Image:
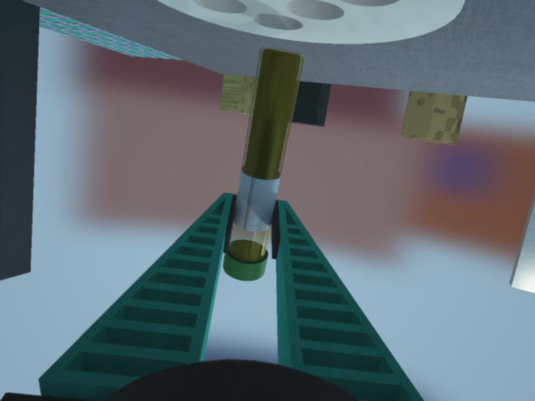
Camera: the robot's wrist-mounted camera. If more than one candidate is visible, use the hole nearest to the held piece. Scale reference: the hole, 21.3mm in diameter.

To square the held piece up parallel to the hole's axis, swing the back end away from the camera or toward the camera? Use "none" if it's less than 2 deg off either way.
toward
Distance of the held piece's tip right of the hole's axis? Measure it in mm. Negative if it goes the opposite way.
+3.8
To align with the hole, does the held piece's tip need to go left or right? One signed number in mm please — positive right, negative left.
-3.8
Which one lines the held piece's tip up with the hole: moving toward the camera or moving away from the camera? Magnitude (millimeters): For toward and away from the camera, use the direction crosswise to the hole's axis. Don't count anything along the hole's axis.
away, 1.7 mm
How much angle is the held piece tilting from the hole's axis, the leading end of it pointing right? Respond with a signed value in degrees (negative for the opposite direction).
+2
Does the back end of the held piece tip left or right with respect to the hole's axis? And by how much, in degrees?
left, 2 deg
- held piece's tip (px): [282, 50]
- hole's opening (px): [277, 22]
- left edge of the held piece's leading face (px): [262, 46]
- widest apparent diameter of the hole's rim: 52 px
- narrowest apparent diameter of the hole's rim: 14 px
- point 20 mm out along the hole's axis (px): [270, 72]
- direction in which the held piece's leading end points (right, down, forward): [0.17, -0.89, -0.42]
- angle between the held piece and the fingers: 89 deg
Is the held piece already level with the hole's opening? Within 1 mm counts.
no
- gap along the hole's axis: 10.8 mm
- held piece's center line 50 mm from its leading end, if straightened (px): [265, 169]
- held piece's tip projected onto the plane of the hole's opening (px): [286, 22]
